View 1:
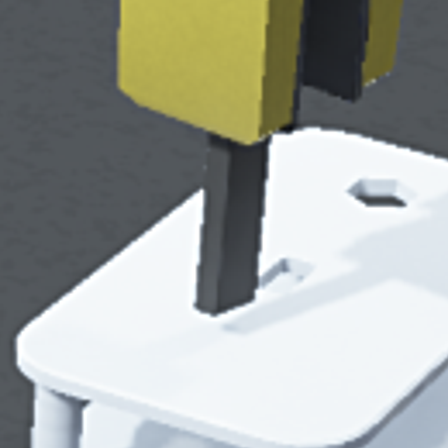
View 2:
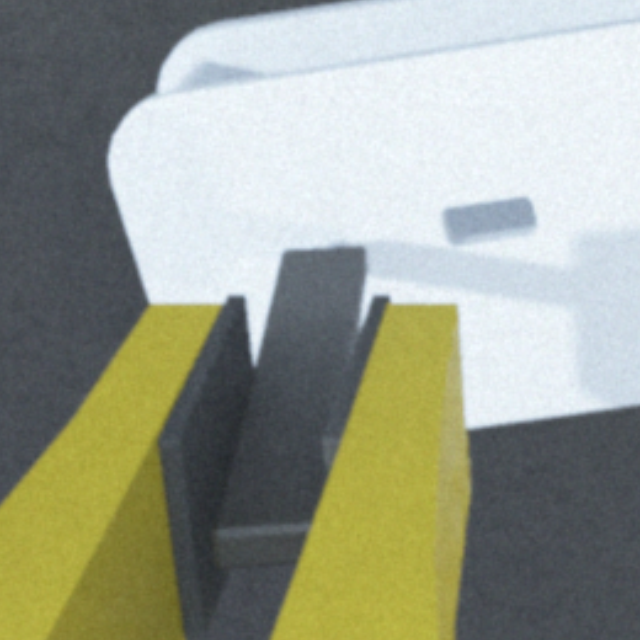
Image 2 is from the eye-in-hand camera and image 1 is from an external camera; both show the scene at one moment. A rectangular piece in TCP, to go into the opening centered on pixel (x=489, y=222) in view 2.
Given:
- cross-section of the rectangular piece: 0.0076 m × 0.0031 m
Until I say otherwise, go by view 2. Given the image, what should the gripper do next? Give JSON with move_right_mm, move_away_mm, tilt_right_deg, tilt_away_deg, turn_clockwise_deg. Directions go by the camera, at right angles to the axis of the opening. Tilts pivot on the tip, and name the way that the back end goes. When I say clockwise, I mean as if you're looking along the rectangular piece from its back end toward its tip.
{"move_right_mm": 13.2, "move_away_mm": -7.4, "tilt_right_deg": -5, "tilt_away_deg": 6, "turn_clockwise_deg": -9}
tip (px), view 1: x=224, y=307
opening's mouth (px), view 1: x=285, y=274
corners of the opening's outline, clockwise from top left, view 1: x=249, y=284, x=285, y=254, x=320, y=264, x=284, y=295
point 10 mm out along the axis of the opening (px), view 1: x=292, y=189
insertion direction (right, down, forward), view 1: [-0.10, 0.89, 0.45]
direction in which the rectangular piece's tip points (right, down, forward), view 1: [-0.10, 0.94, 0.32]
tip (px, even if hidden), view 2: x=325, y=261
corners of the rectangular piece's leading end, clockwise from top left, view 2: x=286, y=251, x=362, y=247, x=363, y=270, x=288, y=274
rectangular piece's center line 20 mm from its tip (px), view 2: x=306, y=363
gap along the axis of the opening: 2.5 mm
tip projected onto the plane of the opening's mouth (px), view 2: x=330, y=247
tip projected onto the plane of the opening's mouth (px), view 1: x=222, y=329
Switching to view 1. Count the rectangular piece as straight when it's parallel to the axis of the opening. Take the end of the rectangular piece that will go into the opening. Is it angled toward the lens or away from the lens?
Toward the lens
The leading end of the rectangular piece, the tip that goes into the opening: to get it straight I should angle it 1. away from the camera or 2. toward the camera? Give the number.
1
